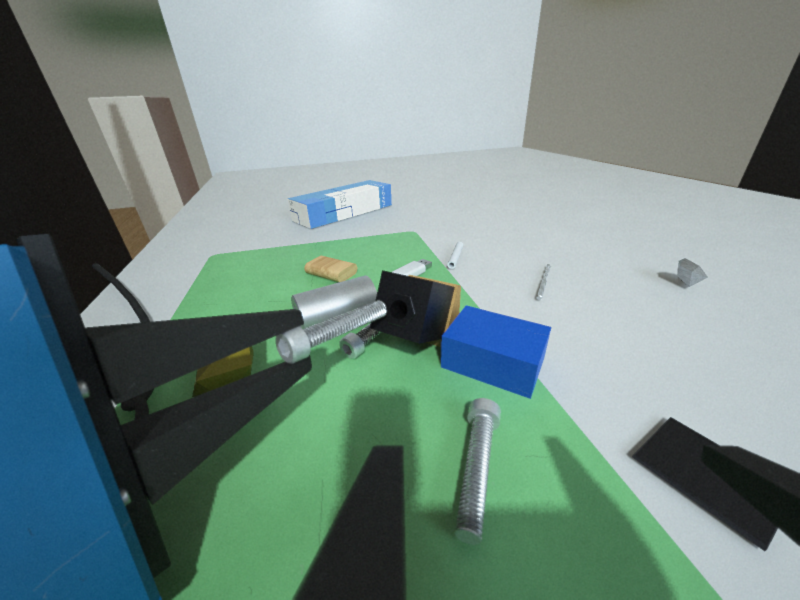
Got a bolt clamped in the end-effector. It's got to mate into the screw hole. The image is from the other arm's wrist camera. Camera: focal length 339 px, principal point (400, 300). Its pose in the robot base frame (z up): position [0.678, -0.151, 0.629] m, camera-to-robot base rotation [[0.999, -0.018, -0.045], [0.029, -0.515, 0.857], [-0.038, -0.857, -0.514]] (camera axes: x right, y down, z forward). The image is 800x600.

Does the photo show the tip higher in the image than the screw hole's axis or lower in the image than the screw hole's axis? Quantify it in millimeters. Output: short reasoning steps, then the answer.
Tip at (380, 308), screw hole at (398, 309)
Gap along the axis ≈ 4.3 mm
Pushed straight in, it lands at (383, 308)
Its miss has a component of 0.6 px toward the top of the picture
Scale that way ≈ 1.75 px/mm
Offset = 0.6 / 1.75 = 0.3 mm
Final answer: 0.3 mm higher

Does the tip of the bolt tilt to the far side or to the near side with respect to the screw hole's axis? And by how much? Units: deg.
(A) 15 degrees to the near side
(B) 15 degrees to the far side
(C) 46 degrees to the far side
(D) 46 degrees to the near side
A

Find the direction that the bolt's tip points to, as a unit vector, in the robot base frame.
[0.61, 0.77, -0.17]

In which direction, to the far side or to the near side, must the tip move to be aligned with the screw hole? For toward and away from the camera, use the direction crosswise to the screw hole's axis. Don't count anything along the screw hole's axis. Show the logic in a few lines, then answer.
Tip at (380, 308), screw hole at (398, 309)
Gap along the axis ≈ 4.3 mm
Pushed straight in, it lands at (383, 308)
Its miss has a component of 14.7 px to the far side
Scale that way ≈ 1.55 px/mm
Offset = 14.7 / 1.55 = 9.5 mm
Final answer: near side

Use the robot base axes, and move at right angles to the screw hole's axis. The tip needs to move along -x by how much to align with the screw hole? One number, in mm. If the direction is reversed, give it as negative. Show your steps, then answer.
Move toward the bottom of the picture ≈ 0.4 mm, along [-0.06, -0.54, -0.84]
Move to the far side ≈ -9.5 mm, along [-0.92, 0.36, -0.17]
x: 0.4 × -0.06 + -9.5 × -0.92 = 8.7 mm
Final answer: -8.7

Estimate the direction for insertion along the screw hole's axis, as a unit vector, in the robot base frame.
[0.39, 0.76, -0.52]

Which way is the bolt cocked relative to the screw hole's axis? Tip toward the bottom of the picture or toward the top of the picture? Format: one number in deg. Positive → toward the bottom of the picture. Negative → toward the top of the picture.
-18

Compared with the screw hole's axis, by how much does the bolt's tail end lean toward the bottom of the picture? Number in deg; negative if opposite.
18

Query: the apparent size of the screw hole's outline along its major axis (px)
20

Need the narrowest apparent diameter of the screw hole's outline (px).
18

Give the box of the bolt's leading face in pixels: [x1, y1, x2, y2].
[374, 300, 386, 316]

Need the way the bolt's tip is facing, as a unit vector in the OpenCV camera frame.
[0.64, -0.26, 0.72]

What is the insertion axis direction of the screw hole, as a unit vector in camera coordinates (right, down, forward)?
[0.44, 0.04, 0.90]

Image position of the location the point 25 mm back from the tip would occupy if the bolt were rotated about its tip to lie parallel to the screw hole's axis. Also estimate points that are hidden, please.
(356, 307)
